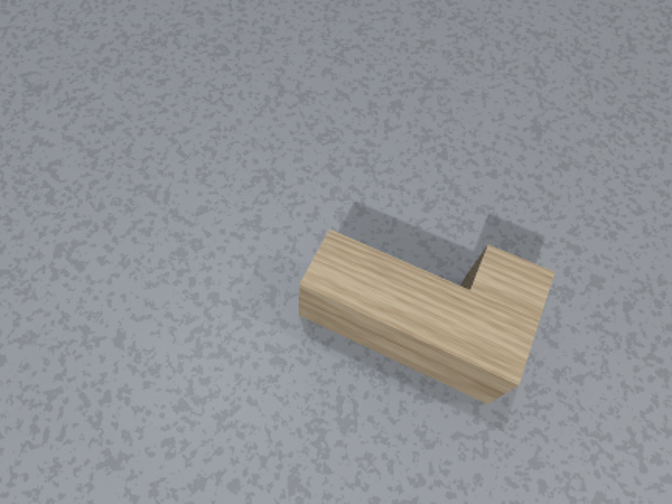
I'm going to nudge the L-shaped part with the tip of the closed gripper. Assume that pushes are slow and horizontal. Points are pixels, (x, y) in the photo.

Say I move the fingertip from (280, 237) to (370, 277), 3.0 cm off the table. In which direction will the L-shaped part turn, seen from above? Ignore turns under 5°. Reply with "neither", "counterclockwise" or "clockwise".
neither
